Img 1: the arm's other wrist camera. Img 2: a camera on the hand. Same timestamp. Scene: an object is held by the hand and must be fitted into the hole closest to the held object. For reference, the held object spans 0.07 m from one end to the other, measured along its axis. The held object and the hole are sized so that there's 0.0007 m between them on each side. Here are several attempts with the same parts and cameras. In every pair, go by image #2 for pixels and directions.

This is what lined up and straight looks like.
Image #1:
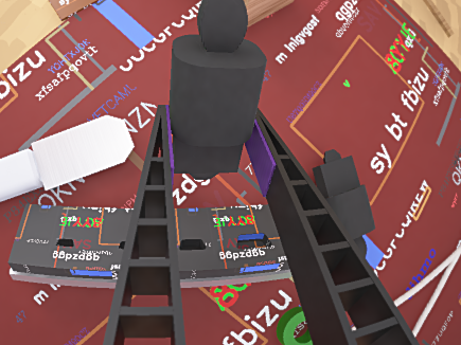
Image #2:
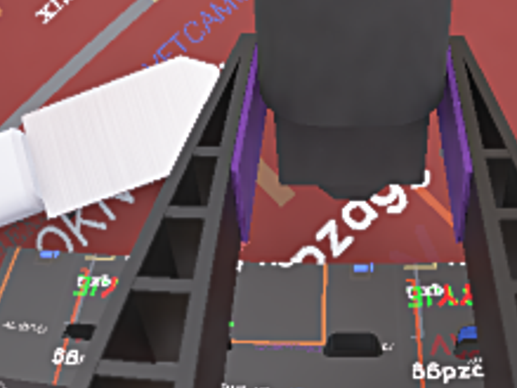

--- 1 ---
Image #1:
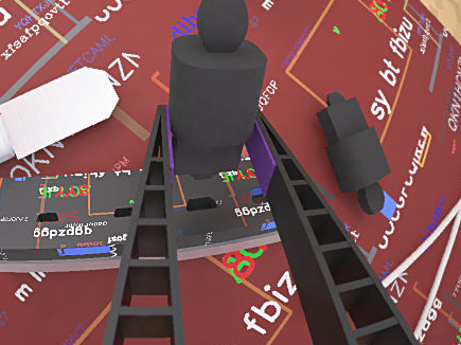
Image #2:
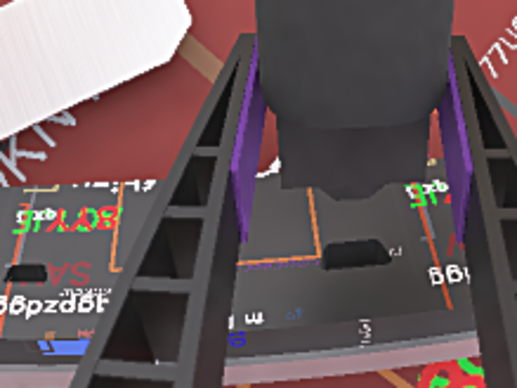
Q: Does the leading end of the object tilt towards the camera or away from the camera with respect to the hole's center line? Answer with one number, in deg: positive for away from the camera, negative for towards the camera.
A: 0.0

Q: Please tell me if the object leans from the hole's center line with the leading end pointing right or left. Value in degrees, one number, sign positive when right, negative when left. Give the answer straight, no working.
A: 0.0
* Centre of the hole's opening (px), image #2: [354, 254]
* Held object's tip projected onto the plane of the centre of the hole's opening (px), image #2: [351, 240]

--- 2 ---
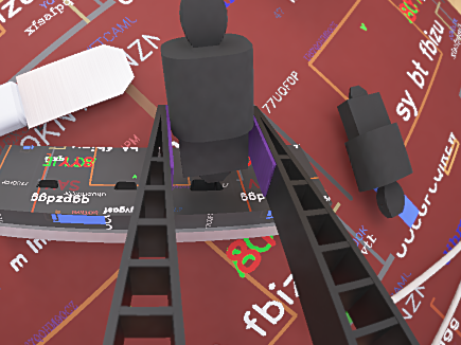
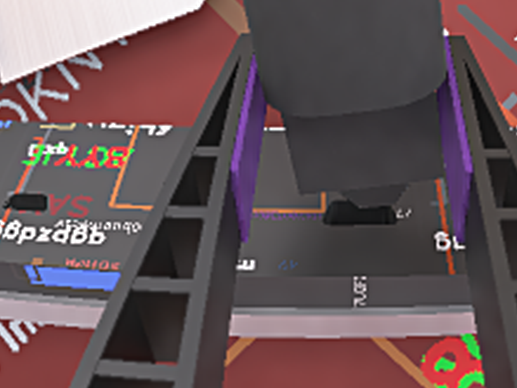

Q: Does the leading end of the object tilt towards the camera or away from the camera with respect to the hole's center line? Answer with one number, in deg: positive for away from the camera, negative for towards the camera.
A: -5.8

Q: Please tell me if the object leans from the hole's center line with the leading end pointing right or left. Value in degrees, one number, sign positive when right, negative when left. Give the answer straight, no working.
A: +8.9
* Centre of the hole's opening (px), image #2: [360, 212]
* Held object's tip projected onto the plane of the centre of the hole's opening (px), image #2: [376, 214]
